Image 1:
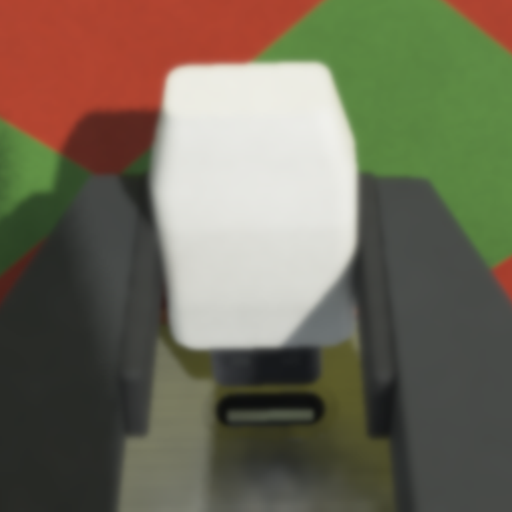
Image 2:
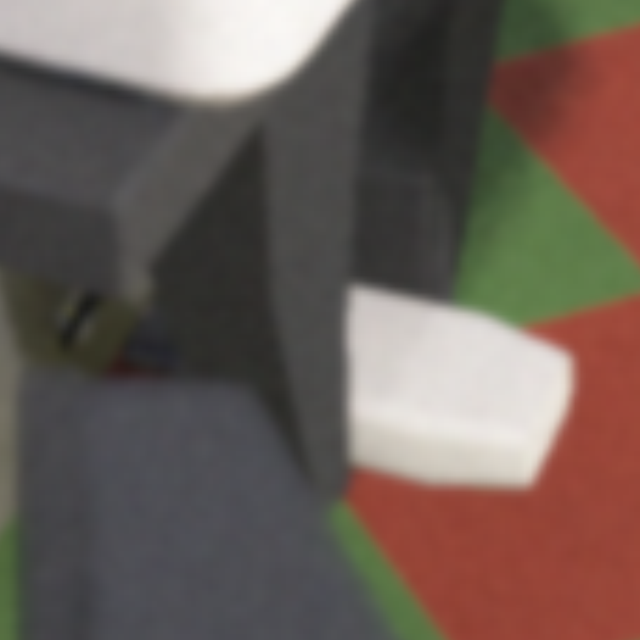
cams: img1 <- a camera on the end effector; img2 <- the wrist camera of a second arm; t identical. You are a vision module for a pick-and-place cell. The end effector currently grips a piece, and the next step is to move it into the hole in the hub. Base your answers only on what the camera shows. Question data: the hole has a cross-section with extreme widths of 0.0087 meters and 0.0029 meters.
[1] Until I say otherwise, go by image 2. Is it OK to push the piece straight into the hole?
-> Yes. It's lined up and straight, so push it straight in.
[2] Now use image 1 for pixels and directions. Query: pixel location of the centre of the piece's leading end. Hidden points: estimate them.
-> (267, 372)
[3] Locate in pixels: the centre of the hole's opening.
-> (270, 409)
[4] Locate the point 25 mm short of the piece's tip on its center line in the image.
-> (251, 133)
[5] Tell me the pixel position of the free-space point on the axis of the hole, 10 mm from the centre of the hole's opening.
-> (264, 329)
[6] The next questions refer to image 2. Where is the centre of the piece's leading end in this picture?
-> (145, 323)
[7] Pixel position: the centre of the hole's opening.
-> (83, 308)
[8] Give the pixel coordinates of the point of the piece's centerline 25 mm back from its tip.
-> (493, 407)
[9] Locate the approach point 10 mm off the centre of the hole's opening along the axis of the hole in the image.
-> (217, 340)
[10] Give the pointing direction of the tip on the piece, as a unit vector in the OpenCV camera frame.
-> [-0.90, -0.14, 0.40]
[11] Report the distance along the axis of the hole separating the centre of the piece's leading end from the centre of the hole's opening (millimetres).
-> 4.7 mm
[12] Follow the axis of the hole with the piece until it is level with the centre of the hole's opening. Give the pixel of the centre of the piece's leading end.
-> (83, 308)
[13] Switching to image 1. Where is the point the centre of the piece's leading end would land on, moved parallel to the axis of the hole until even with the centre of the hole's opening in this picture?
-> (269, 409)
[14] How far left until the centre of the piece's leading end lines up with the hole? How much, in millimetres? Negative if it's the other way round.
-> 0.0
